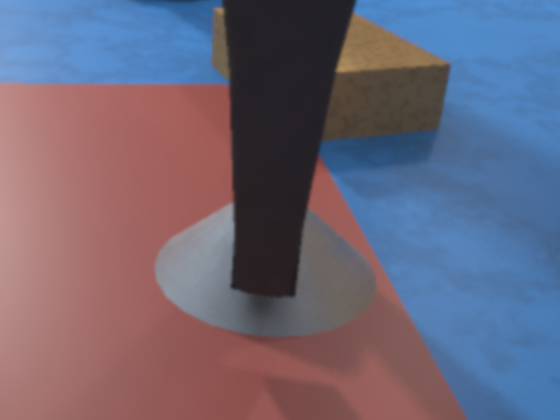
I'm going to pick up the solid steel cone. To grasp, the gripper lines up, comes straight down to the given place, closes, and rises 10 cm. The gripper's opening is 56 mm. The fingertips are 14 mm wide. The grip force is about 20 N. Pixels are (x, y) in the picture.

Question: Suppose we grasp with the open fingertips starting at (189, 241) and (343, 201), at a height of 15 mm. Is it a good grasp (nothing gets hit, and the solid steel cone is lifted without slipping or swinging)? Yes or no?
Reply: No
